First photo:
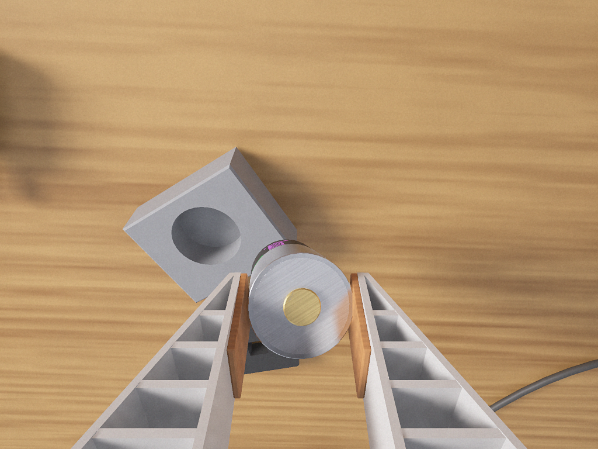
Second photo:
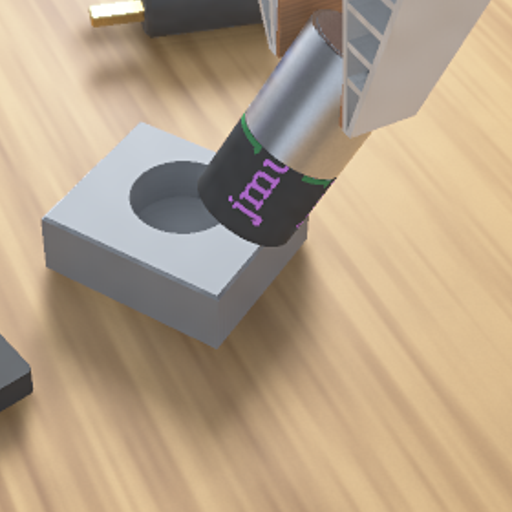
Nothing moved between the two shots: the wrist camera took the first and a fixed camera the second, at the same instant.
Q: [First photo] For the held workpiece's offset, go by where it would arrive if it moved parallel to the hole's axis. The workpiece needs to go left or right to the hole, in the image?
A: Left
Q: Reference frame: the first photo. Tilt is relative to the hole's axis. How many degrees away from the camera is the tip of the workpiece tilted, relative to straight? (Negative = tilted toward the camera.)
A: 31°
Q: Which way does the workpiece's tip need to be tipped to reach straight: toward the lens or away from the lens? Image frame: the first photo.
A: Toward the lens, by 31°.
